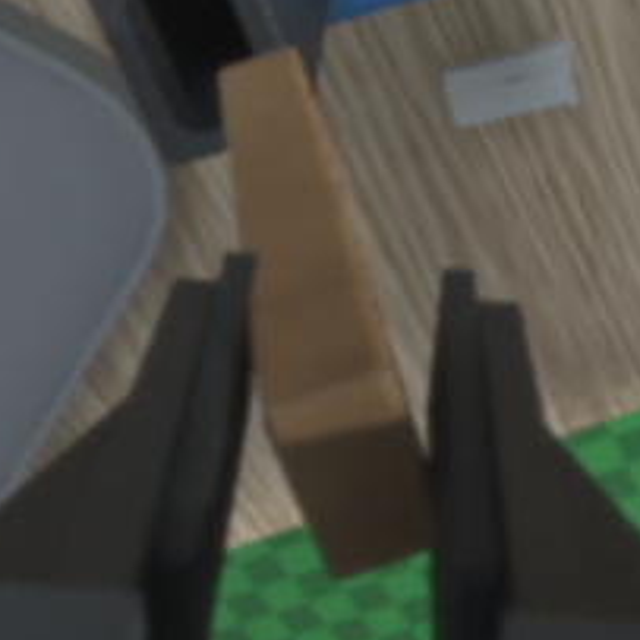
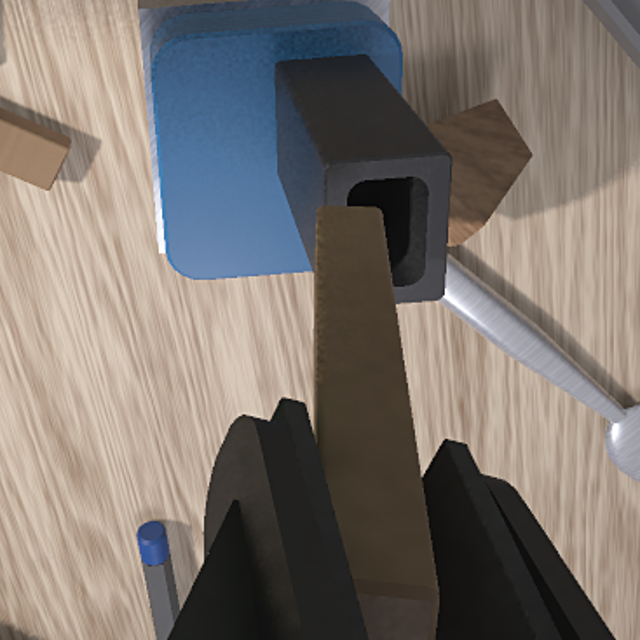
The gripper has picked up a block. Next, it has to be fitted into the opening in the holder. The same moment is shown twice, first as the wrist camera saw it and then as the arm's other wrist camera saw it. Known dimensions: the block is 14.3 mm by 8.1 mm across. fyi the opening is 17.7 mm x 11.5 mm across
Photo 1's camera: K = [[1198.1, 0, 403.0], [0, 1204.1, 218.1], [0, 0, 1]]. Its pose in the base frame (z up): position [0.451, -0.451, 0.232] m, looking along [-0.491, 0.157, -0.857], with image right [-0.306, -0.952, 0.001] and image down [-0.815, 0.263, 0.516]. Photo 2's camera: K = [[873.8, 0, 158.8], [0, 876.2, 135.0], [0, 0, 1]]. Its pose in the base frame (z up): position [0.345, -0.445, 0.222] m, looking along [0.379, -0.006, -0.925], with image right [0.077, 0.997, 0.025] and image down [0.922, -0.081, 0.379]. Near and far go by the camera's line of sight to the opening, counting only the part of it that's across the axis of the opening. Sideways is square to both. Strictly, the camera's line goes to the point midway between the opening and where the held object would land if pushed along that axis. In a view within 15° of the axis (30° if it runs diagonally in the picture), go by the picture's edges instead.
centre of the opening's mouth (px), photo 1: (199, 54)
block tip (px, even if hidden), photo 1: (278, 120)
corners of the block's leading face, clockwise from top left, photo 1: (223, 73), (289, 50), (329, 165), (267, 186)
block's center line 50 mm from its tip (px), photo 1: (347, 425)
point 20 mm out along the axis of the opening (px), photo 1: (168, 140)
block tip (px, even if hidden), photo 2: (346, 253)
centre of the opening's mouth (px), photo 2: (386, 234)
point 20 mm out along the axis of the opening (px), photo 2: (430, 314)
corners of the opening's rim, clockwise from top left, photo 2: (347, 181), (429, 175), (424, 284), (346, 290)
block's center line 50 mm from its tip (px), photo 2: (368, 588)
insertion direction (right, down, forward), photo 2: [-0.03, -0.38, 0.93]
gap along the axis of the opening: 1.22 cm
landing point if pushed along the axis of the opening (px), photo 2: (327, 210)
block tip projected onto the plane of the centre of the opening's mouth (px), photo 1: (288, 70)
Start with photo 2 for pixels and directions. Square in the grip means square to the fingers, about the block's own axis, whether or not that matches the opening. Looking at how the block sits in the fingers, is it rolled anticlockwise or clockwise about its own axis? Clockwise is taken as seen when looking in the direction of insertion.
anticlockwise
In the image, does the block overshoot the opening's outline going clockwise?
Yes.
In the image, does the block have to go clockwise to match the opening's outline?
No.
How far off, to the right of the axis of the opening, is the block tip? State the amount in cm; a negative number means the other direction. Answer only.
-0.59
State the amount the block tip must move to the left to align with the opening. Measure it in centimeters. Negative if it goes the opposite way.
-0.59
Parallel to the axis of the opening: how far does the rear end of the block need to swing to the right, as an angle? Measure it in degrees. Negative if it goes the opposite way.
10
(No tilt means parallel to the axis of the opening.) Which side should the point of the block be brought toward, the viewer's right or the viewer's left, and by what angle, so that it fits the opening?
The viewer's left, 10°
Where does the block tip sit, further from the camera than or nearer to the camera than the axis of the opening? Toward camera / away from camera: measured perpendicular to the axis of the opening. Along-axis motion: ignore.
nearer
